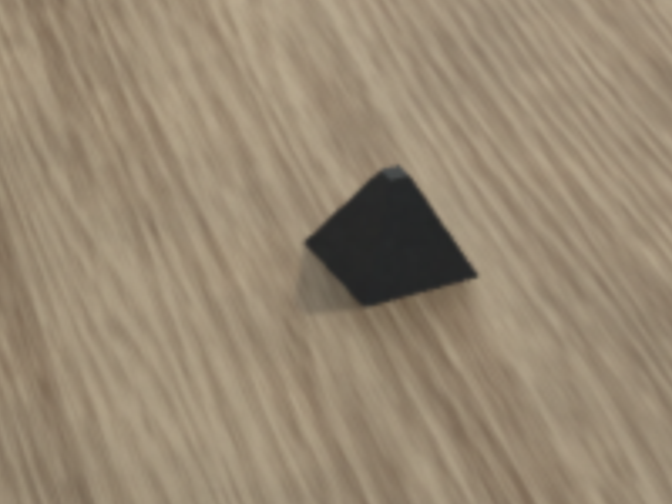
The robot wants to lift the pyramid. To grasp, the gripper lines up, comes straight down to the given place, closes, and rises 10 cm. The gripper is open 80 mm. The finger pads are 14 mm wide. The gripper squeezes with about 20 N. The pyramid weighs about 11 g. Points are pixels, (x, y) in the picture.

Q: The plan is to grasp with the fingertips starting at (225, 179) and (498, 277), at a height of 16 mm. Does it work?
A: No.
